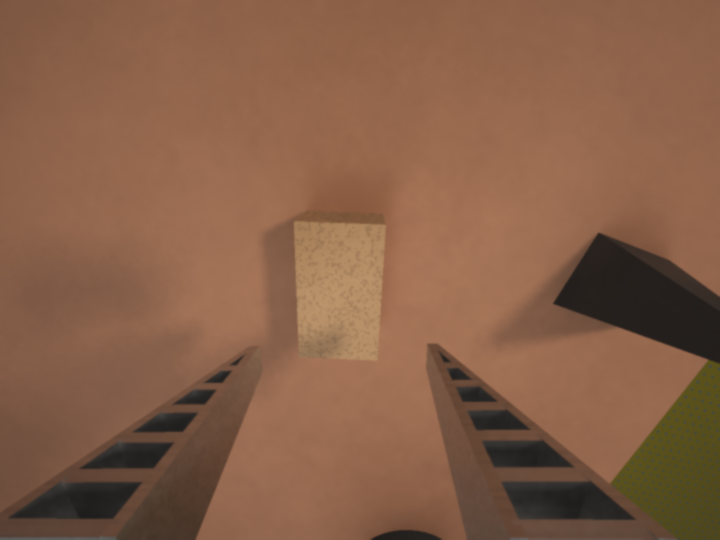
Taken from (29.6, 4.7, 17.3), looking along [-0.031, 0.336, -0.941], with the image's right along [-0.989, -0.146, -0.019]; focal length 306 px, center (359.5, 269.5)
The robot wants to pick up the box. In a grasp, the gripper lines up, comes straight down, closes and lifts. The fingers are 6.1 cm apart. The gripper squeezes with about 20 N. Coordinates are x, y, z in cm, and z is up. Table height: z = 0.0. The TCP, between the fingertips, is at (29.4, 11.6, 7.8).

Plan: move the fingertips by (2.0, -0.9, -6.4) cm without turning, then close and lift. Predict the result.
A finger hits the box on the way in.

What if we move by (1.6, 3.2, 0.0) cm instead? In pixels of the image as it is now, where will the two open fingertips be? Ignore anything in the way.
(218, 418) and (369, 417)

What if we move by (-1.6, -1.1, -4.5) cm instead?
(322, 290) and (445, 287)

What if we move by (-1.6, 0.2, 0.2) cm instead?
(301, 372) and (469, 370)

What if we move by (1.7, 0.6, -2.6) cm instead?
(240, 329) and (375, 327)
